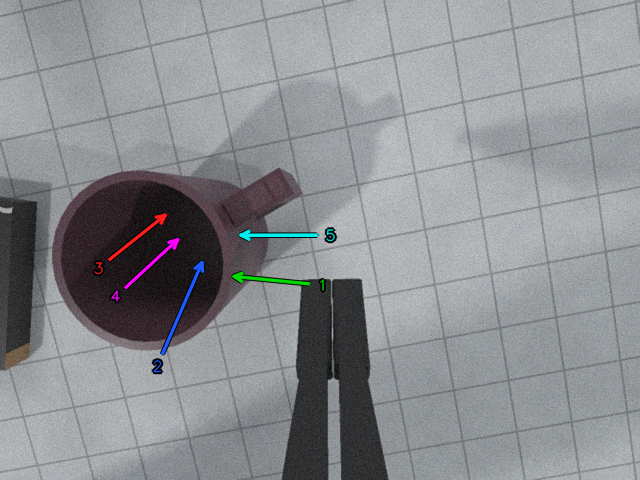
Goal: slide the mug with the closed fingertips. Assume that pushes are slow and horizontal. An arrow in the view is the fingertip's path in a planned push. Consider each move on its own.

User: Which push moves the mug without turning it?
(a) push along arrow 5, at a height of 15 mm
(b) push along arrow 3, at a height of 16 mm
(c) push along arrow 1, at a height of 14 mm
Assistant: (a)

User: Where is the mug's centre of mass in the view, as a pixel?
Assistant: (199, 239)
